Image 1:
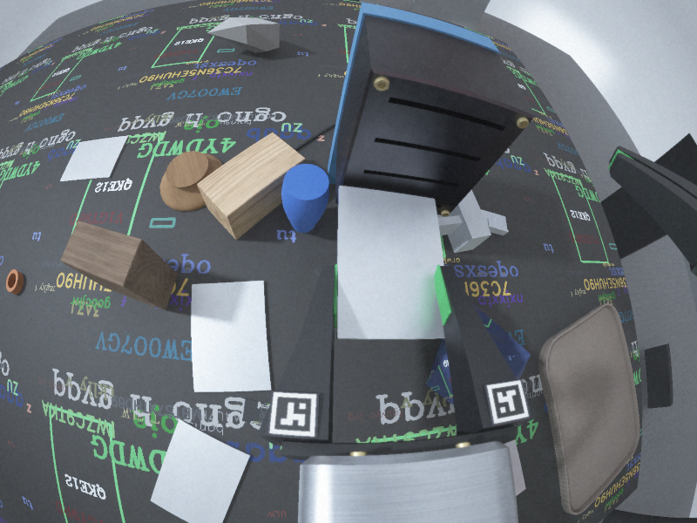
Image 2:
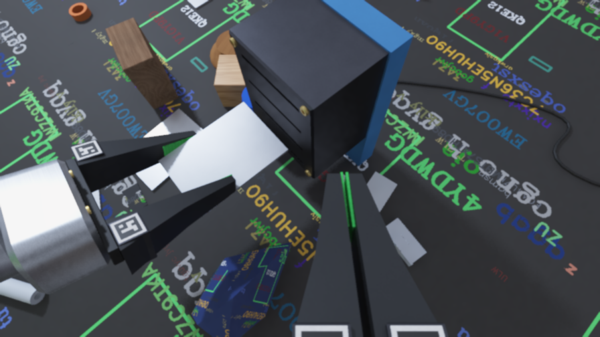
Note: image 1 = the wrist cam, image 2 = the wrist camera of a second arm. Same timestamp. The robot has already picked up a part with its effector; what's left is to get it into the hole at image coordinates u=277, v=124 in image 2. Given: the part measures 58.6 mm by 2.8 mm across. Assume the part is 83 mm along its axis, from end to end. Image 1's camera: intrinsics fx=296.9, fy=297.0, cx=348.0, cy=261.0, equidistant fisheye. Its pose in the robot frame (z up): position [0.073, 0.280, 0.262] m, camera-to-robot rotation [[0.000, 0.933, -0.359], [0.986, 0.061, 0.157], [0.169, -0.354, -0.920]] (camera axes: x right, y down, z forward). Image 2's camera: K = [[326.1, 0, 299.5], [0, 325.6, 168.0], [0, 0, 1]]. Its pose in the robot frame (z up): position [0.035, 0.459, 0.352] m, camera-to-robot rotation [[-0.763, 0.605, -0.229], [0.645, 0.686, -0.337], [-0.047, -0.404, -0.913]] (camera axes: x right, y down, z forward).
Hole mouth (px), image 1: (414, 178)
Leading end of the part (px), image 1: (388, 192)
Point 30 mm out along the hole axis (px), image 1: (420, 224)
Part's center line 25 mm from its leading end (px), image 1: (391, 231)
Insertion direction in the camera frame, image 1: [0.00, -0.93, 0.36]
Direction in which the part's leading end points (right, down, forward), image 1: [0.00, -0.93, 0.36]
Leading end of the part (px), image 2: (265, 125)
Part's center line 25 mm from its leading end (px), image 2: (240, 143)
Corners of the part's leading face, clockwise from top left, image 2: (243, 101), (288, 149), (288, 150), (244, 103)
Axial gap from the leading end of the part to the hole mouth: 4.7 mm
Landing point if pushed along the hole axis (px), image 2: (269, 122)
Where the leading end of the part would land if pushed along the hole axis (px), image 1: (388, 186)
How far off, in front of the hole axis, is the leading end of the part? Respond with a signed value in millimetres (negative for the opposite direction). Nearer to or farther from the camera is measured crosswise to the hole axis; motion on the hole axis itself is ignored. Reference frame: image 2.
-15.8
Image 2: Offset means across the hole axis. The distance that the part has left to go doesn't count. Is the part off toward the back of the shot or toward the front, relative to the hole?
Toward the back
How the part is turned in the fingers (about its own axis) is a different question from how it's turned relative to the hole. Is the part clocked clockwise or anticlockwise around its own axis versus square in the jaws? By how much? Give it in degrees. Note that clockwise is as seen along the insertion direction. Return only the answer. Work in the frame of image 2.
12° clockwise
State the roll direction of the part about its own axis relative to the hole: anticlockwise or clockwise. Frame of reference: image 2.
Clockwise
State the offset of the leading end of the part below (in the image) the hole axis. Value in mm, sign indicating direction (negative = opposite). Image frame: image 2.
-5.1
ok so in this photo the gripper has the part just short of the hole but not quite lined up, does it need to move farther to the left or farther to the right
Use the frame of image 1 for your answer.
farther to the right
